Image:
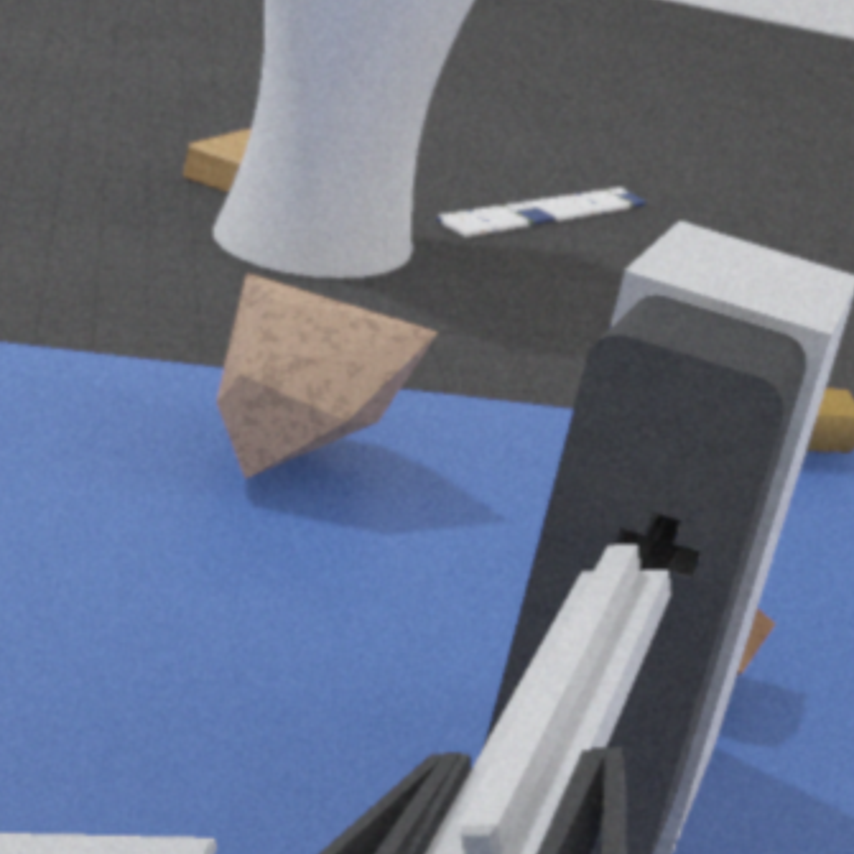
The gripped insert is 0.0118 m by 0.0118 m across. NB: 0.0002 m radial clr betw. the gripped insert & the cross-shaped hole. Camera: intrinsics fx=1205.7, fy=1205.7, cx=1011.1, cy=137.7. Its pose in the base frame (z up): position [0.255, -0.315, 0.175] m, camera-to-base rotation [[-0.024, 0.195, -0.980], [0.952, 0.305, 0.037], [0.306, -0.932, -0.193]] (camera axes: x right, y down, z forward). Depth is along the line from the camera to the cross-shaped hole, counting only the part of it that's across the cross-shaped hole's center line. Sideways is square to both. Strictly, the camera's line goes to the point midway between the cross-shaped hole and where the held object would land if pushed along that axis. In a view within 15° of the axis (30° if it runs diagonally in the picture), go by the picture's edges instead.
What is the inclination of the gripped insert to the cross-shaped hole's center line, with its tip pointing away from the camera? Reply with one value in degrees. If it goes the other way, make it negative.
-2
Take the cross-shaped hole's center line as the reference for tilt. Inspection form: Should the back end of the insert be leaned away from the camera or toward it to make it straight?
The back end should be leaned 2° toward the camera.
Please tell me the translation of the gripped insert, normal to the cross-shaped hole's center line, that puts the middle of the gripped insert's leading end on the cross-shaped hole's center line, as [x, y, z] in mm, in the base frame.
[0.0, 1.4, -0.2]
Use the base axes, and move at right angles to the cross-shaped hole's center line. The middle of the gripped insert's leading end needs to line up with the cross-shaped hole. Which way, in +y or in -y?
+y
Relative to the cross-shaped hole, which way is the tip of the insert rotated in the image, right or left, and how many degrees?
Left, 3 degrees
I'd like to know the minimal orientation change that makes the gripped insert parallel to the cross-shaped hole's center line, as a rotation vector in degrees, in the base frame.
[0, -2, -3]
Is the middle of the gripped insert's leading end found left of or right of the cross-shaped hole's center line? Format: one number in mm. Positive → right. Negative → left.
-1
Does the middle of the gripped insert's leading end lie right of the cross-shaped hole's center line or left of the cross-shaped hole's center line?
left
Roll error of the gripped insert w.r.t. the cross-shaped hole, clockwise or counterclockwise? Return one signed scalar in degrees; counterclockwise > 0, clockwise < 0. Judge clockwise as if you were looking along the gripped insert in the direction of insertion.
18
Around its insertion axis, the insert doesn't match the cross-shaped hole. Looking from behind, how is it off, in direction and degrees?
Counter-clockwise by 18°
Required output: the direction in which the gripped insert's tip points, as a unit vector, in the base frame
[-1.00, -0.05, 0.04]
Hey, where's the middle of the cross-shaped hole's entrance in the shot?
[655, 553]
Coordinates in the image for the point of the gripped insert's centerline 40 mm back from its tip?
[518, 804]
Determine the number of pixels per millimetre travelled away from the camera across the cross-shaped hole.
6.1
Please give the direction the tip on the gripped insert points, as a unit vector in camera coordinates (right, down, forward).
[-0.01, -0.25, 0.97]
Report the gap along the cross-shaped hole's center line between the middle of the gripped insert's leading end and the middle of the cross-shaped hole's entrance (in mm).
8 mm
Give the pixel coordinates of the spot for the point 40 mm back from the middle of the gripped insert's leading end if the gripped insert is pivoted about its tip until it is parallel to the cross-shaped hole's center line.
[503, 786]
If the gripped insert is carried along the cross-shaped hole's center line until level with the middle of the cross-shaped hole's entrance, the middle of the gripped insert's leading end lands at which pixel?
[646, 549]
